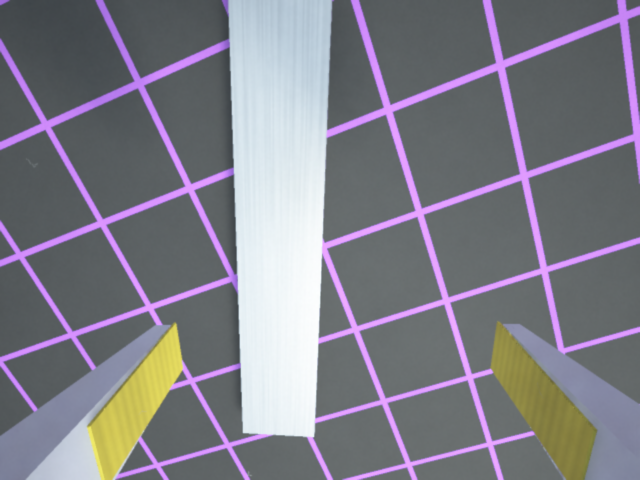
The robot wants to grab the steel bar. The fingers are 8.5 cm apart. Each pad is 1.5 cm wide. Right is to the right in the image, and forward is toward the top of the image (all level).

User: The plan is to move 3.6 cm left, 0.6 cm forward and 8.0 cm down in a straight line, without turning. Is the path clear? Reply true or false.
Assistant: true
